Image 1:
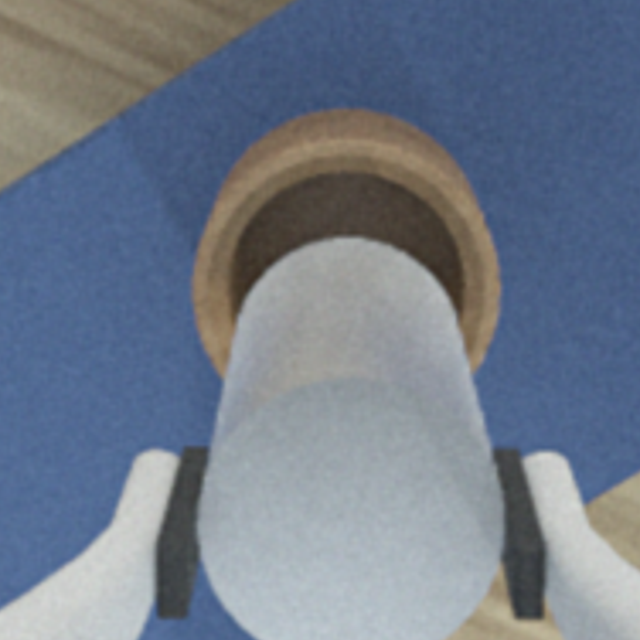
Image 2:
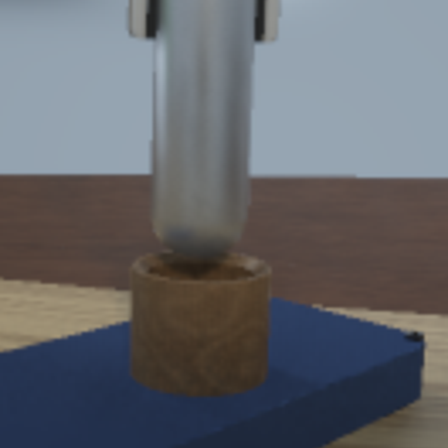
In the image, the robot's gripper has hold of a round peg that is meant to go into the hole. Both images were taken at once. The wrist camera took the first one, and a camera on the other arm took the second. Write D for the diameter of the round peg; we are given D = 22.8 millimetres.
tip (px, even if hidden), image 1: (346, 326)
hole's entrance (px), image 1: (346, 293)
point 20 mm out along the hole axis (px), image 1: (346, 337)
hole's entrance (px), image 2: (201, 265)
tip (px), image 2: (198, 258)
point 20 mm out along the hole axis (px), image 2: (204, 179)
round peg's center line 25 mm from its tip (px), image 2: (200, 151)
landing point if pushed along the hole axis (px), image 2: (198, 262)
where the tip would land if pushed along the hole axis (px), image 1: (346, 324)

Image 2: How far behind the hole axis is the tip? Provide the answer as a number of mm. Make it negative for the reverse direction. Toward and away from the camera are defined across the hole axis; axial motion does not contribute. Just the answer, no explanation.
3.2

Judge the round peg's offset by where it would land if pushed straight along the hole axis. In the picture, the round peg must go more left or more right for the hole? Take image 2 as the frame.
More right
